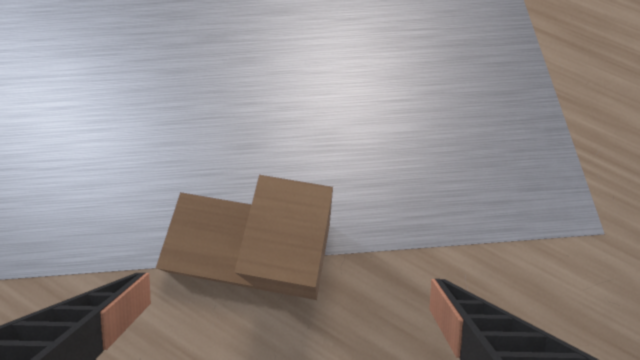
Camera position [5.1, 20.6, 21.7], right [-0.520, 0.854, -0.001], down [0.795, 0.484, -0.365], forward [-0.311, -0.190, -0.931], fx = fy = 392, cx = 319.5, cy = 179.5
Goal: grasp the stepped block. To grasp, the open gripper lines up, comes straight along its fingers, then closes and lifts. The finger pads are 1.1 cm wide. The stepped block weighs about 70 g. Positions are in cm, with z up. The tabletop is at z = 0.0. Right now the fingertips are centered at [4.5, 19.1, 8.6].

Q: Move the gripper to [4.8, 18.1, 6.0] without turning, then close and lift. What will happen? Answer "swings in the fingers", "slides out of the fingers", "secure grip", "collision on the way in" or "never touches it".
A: slides out of the fingers

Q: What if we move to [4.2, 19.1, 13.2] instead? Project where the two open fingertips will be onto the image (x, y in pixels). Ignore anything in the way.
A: [74, 255] and [490, 263]

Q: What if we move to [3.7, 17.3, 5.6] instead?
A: [159, 255] and [378, 259]

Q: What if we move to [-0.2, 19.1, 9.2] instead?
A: [232, 166] and [493, 171]
